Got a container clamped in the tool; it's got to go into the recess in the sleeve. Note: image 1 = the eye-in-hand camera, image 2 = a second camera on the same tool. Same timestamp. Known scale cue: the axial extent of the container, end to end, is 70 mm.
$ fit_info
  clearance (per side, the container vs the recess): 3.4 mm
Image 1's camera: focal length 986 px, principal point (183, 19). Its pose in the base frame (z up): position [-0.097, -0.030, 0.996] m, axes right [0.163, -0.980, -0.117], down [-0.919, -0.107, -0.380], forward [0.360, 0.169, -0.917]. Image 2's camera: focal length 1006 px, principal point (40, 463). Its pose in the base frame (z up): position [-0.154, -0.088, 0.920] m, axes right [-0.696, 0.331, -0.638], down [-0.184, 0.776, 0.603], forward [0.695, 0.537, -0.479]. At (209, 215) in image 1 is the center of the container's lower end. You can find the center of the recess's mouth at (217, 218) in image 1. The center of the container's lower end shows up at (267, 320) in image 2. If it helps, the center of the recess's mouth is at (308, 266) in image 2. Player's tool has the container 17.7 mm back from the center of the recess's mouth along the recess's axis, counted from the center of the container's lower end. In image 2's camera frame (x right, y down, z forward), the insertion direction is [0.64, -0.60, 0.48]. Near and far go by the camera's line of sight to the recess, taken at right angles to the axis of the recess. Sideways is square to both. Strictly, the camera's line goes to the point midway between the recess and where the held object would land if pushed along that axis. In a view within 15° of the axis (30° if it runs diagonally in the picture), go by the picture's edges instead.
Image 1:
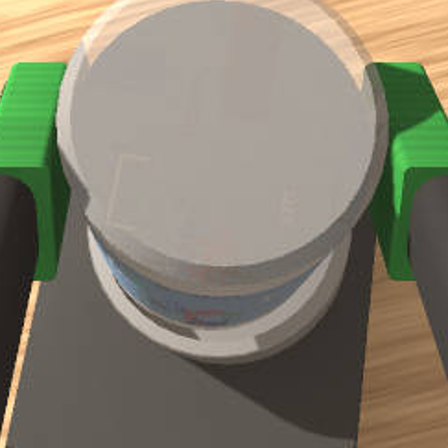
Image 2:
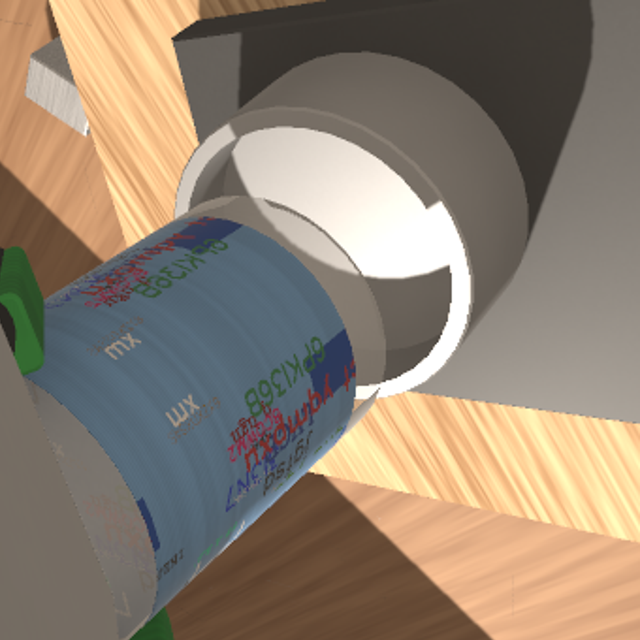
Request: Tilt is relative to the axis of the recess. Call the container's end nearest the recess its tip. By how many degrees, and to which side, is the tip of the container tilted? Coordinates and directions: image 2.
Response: 5° to the right
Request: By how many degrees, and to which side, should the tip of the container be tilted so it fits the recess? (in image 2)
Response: 5° to the left
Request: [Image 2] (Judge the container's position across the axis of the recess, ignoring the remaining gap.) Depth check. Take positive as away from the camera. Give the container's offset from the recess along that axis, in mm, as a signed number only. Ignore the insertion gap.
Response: -2.4
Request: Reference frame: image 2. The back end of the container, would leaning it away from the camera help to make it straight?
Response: Yes
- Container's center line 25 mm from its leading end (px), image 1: (213, 187)
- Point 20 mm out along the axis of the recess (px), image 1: (208, 198)
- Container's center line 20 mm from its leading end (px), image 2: (192, 378)
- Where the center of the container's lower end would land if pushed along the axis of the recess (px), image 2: (322, 264)
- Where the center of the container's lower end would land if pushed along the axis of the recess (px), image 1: (217, 232)
